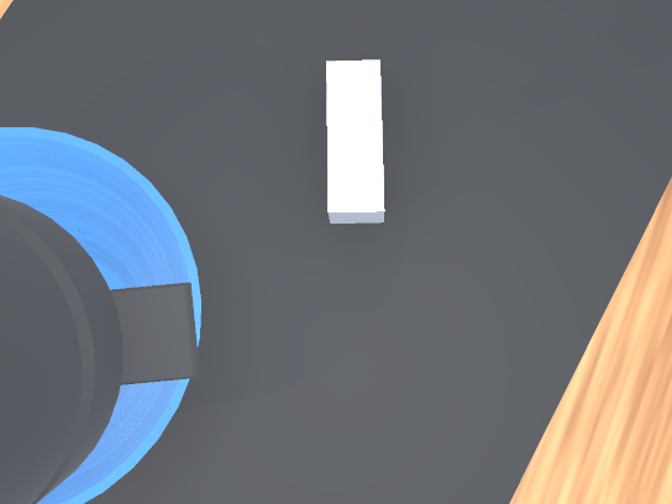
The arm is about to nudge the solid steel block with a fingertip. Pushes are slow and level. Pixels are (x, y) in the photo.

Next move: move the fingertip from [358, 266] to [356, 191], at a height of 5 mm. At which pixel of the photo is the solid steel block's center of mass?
[355, 142]

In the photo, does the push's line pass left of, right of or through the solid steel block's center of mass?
Through it

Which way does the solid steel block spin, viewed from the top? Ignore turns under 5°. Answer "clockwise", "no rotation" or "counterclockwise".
no rotation
